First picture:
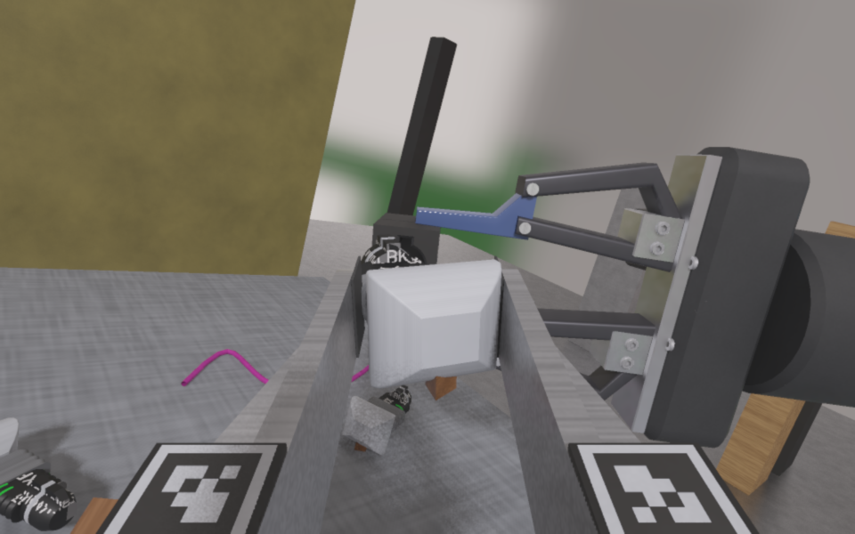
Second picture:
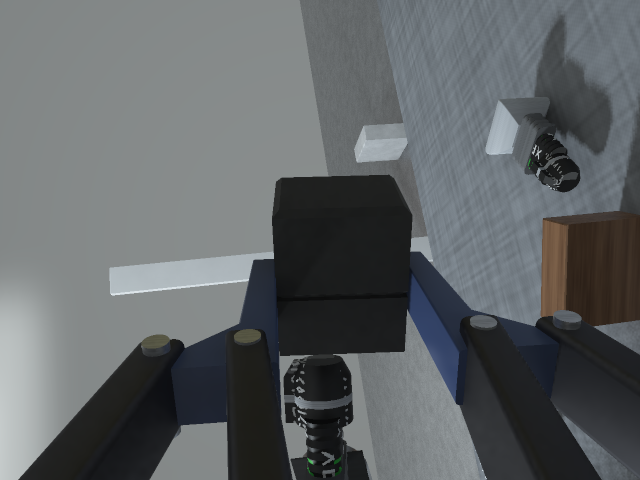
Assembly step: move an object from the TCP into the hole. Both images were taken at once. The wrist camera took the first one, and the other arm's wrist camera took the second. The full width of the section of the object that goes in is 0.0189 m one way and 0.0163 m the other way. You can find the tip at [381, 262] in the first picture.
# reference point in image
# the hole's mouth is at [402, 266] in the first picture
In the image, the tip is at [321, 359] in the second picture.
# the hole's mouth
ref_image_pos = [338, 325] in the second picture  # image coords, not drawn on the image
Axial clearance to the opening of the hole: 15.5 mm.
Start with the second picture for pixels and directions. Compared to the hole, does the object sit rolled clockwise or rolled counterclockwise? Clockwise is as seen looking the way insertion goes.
Counterclockwise
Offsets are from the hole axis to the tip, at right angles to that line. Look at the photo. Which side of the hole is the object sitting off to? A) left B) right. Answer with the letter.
A
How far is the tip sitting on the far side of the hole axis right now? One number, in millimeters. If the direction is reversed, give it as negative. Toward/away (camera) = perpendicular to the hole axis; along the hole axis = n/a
+6.1
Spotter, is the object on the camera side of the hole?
No
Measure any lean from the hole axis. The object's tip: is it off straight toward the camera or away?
Away, by 22°.
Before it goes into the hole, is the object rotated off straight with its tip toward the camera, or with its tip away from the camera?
It's rotated with its tip away from the camera.
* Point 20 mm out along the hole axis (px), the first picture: [397, 280]
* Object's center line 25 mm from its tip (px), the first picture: [400, 284]
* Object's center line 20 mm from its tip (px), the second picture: [325, 429]
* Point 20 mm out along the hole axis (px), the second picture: [338, 386]
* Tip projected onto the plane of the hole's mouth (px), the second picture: [320, 312]
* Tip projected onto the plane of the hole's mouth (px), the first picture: [387, 253]
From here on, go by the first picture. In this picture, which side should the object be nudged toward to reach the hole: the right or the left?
It should be nudged toward the right.
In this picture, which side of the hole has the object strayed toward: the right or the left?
It has strayed toward the left.
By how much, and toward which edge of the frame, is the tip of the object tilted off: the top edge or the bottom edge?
4° toward the top edge
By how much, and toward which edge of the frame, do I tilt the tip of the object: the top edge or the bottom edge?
4° toward the bottom edge
